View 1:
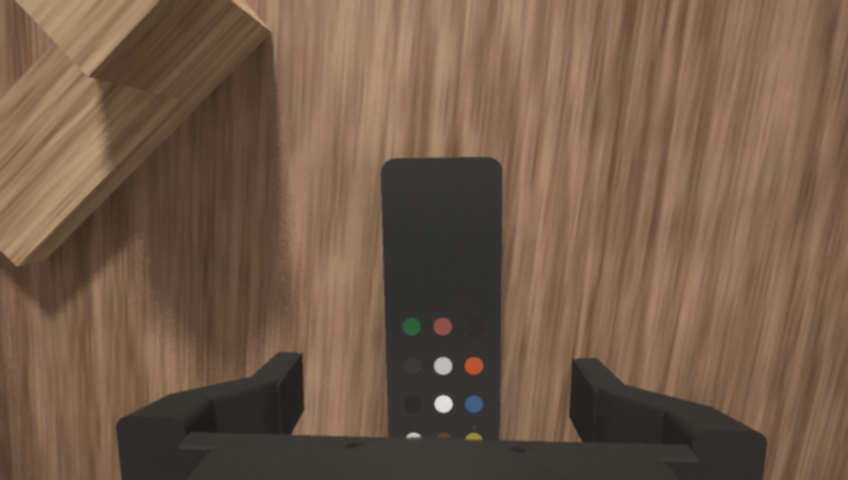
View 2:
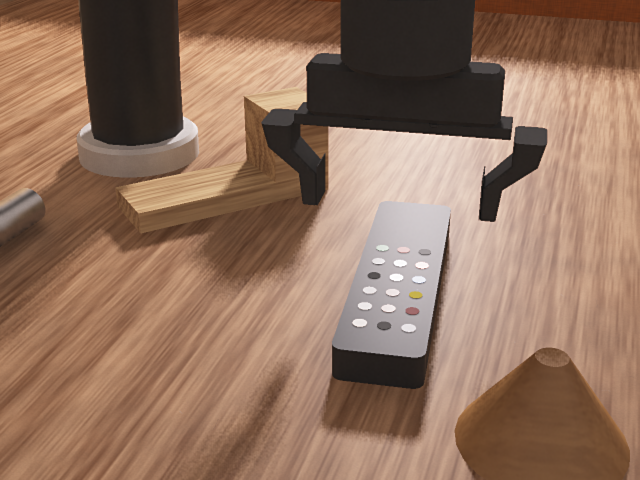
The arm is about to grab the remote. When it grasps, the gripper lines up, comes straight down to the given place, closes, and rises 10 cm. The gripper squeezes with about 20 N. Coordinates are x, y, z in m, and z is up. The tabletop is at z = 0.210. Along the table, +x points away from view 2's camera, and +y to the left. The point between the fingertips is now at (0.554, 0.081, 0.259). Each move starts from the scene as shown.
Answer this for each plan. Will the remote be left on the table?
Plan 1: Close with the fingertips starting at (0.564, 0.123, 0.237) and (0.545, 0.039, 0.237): Yes
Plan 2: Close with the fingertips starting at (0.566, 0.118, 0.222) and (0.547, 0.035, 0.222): No
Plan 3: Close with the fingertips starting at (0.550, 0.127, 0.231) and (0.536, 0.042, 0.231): Yes
